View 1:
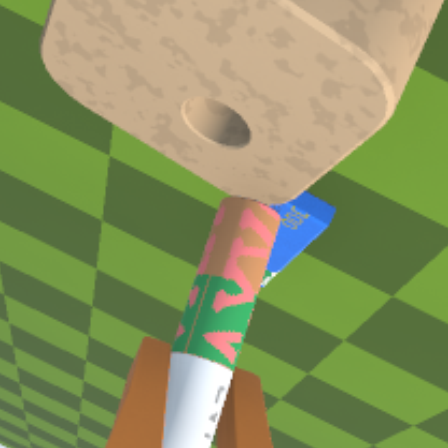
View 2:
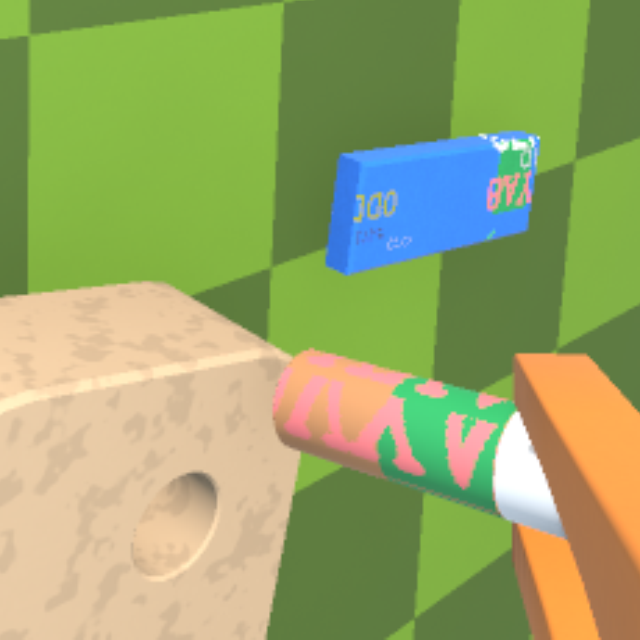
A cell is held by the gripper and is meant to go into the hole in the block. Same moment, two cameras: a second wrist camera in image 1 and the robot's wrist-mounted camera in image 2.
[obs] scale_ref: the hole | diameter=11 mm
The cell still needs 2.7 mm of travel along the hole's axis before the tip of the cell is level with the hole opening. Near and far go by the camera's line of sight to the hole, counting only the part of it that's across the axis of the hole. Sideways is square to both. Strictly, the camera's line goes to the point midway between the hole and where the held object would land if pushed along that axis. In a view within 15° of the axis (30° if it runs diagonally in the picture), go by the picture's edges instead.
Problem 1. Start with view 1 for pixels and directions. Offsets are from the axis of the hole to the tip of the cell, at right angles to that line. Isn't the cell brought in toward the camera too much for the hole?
No
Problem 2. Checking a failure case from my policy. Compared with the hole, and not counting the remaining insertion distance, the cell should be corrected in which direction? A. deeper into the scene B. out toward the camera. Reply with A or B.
B
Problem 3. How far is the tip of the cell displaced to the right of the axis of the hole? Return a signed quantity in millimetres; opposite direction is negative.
11
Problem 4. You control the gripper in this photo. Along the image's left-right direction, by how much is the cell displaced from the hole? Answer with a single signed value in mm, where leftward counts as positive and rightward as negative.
-11 mm
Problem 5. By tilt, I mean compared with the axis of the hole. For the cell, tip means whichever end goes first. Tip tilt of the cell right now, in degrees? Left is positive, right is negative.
+9°
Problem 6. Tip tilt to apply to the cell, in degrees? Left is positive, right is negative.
-9°
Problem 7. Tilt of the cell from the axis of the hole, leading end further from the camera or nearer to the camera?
nearer
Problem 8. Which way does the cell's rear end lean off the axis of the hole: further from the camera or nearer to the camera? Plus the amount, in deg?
8° further
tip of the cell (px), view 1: (251, 209)
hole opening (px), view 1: (215, 123)
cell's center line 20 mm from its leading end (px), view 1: (215, 320)
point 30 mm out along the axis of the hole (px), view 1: (126, 287)
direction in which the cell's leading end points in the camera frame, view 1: [0.30, -0.93, 0.23]
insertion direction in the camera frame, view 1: [0.41, -0.83, 0.37]
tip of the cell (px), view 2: (301, 397)
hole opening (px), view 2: (178, 526)
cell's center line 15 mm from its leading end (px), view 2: (414, 431)
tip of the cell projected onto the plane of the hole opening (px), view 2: (284, 387)
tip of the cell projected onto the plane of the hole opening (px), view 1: (257, 196)
